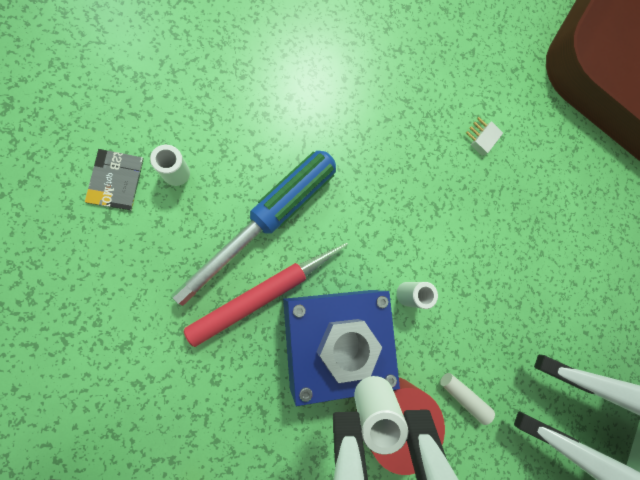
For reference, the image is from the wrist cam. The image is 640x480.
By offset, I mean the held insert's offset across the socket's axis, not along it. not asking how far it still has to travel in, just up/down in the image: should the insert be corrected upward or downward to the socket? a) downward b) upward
b
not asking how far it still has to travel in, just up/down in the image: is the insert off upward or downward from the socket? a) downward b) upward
a
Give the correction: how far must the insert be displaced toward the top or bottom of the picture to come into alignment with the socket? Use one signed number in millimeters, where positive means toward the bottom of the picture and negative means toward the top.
-10.7 mm
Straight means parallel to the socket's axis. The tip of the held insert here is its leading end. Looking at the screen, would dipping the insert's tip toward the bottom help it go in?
Yes
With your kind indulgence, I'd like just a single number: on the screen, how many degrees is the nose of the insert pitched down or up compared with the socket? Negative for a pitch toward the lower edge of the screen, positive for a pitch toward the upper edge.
+12°
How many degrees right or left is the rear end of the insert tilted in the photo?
11° left.
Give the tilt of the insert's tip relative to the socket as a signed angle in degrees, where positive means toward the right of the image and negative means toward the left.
+11°
